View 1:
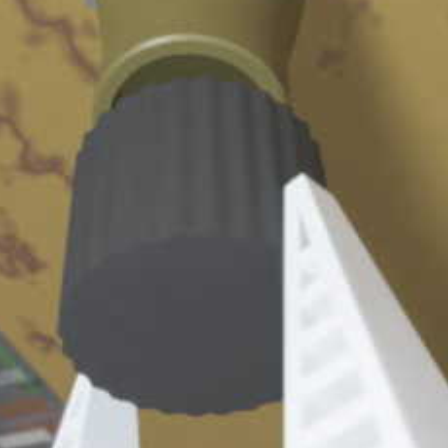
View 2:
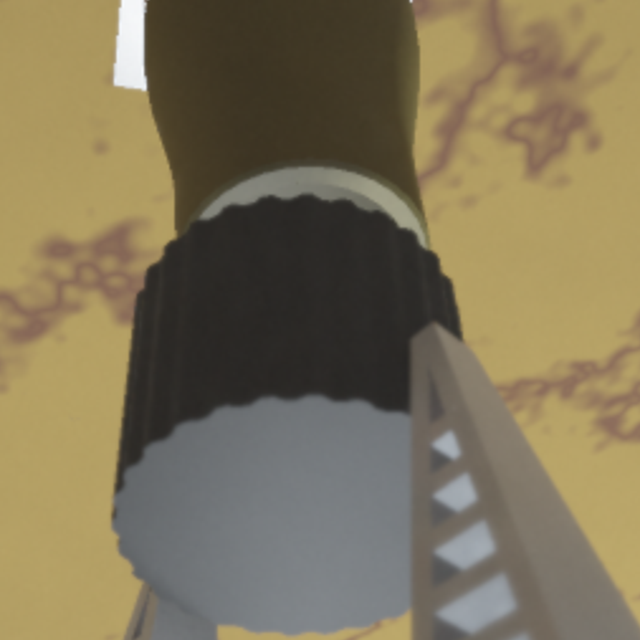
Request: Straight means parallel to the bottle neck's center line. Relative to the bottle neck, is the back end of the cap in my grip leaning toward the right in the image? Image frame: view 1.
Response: Yes
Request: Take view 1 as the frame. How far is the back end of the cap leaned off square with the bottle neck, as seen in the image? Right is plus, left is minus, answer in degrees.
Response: 3°
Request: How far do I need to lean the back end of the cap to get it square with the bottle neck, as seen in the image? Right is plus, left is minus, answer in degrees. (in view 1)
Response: -3°
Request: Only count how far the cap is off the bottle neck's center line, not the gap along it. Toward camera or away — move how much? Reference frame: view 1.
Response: 1 mm toward the camera.
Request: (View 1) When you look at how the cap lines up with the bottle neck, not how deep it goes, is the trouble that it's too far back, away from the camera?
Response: Yes
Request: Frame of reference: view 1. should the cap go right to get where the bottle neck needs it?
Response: no
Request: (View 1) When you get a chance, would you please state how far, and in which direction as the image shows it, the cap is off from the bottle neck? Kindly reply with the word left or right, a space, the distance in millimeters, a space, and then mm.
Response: right 2 mm
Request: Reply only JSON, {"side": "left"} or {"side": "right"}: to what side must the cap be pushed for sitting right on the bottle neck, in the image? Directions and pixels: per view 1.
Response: {"side": "left"}
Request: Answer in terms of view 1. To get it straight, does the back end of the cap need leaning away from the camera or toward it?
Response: Toward the camera
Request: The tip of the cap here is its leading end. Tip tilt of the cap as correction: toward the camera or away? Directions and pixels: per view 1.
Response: As correction, the tip should be tilted 2° away from the camera.
